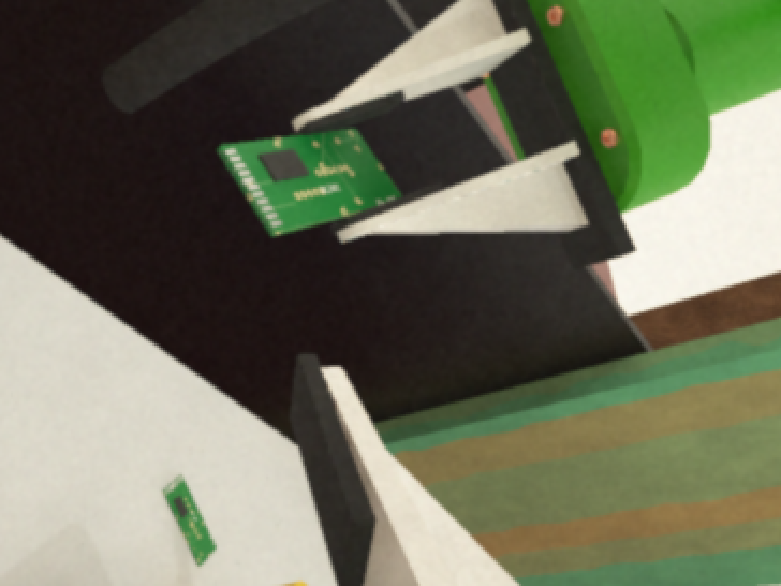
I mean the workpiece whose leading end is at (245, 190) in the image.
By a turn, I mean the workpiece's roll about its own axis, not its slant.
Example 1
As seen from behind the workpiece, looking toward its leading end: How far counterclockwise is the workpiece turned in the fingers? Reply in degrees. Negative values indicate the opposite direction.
-13

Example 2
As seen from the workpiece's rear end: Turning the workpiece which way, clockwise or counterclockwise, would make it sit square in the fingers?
counterclockwise

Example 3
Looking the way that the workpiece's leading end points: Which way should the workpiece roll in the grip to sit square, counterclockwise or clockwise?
counterclockwise

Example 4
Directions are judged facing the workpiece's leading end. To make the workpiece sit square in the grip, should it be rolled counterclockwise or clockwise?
clockwise
